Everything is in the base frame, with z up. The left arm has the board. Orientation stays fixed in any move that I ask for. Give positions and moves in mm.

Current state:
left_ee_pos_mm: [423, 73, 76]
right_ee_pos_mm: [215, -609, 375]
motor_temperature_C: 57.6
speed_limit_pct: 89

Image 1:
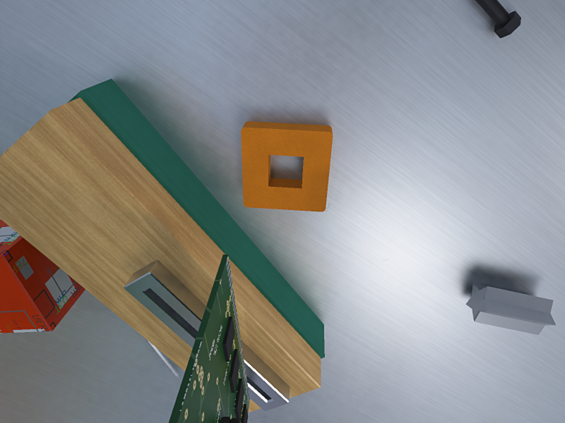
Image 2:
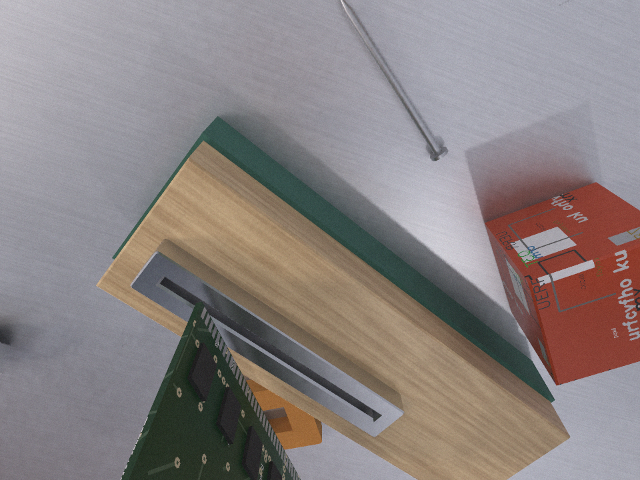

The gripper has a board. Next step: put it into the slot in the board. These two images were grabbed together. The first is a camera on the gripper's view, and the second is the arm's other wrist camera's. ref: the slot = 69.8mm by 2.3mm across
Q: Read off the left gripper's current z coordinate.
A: 76 mm
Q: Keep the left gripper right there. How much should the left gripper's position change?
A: [0, 0, 0]
